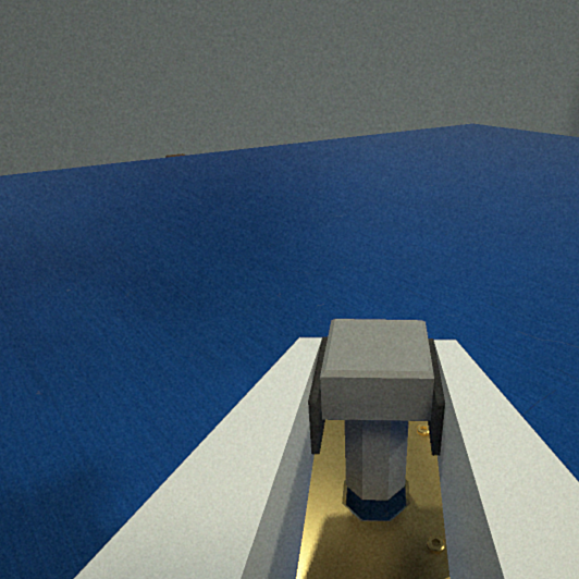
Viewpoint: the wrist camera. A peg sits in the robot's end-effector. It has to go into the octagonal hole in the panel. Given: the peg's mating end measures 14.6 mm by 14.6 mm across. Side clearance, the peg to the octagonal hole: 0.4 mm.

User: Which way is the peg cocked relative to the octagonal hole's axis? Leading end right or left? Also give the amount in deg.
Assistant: 0 degrees
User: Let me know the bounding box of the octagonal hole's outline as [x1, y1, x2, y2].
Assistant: [345, 468, 406, 518]
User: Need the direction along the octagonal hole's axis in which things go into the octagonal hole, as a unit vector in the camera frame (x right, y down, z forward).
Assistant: [-0.03, 0.89, 0.46]
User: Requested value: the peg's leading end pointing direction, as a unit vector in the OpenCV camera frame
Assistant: [-0.03, 0.89, 0.46]
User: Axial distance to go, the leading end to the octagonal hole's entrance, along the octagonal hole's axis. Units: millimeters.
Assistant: 5.9 mm
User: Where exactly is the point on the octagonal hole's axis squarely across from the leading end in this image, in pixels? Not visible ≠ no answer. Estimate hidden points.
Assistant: (376, 475)
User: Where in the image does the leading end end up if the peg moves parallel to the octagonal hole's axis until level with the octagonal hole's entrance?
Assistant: (375, 492)
